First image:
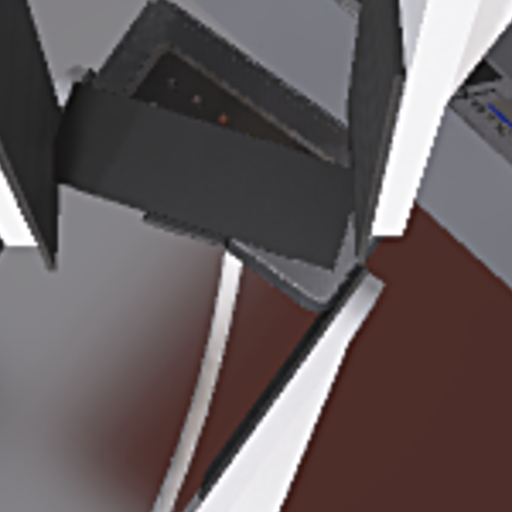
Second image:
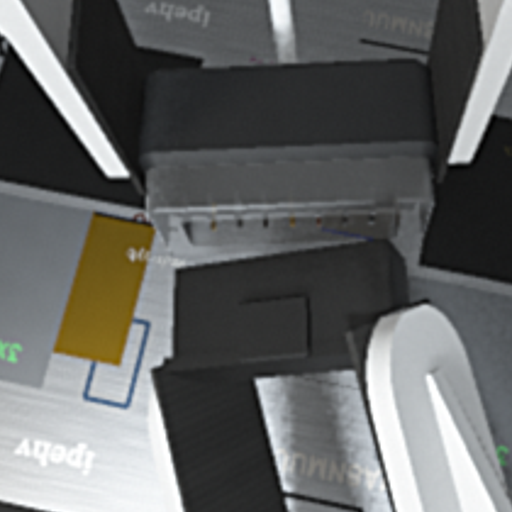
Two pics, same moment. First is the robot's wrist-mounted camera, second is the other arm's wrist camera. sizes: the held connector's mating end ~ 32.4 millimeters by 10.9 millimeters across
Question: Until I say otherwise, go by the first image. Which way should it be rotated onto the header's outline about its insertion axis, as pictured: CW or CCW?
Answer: CW
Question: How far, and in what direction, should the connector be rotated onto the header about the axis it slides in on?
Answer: 18 degrees clockwise
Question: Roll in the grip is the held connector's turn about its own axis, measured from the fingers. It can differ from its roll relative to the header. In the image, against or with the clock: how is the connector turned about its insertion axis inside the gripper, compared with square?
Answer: with the clock
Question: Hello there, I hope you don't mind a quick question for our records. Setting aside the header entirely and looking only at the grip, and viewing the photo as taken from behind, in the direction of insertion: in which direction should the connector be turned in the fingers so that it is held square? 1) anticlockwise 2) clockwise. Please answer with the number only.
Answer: 1
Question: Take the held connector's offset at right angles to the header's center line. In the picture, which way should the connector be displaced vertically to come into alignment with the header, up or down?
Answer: Up
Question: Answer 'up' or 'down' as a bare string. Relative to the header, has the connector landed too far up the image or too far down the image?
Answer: down
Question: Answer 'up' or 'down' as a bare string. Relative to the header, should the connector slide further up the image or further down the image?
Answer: up
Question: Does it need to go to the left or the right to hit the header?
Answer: right
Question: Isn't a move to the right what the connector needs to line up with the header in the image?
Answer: Yes
